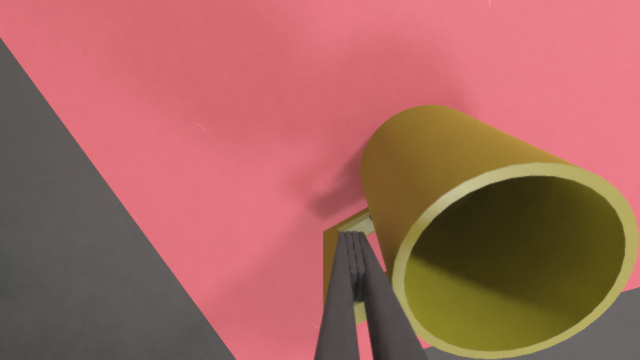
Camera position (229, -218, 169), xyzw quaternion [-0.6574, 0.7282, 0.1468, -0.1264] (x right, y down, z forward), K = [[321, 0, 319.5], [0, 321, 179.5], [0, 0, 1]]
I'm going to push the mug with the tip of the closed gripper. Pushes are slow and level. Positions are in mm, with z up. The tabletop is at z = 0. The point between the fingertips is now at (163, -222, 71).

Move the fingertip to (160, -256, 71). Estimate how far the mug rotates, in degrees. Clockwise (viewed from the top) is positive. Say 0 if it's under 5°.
0

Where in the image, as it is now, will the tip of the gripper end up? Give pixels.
(445, 244)

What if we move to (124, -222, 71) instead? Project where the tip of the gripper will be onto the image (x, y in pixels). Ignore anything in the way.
(357, 325)

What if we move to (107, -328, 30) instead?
(553, 274)

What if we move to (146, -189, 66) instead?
(271, 281)

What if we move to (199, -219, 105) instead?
(338, 196)
